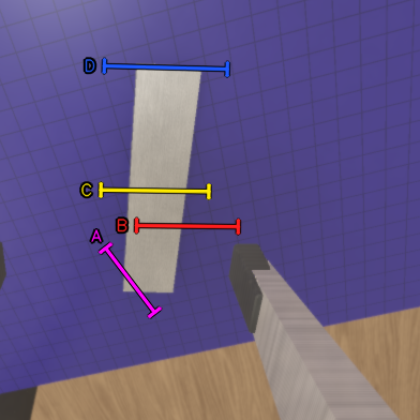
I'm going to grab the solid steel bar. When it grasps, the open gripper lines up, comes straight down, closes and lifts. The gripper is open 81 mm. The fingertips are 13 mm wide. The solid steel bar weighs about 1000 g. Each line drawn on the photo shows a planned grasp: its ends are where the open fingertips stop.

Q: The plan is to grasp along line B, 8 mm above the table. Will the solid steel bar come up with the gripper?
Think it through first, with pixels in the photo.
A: Open fingertips: (136, 225) and (238, 226)
Way in: a finger hits the solid steel bar at (135, 239).
Answer: No
